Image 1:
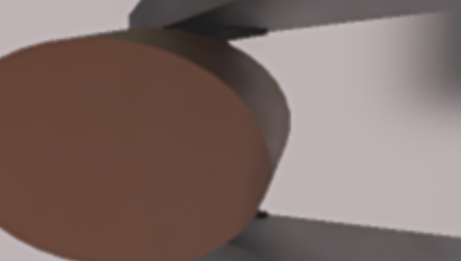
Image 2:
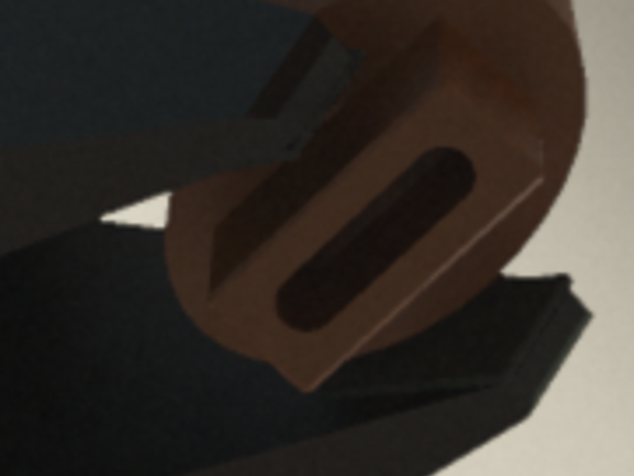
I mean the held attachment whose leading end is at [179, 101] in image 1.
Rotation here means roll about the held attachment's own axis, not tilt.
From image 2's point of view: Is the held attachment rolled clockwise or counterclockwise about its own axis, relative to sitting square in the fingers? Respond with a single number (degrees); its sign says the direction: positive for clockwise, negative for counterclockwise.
-6
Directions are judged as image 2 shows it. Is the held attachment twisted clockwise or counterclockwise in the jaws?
counterclockwise
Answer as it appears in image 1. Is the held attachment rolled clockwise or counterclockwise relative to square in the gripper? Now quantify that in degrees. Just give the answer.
6° clockwise
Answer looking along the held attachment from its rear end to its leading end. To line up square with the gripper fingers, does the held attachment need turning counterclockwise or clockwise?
counterclockwise
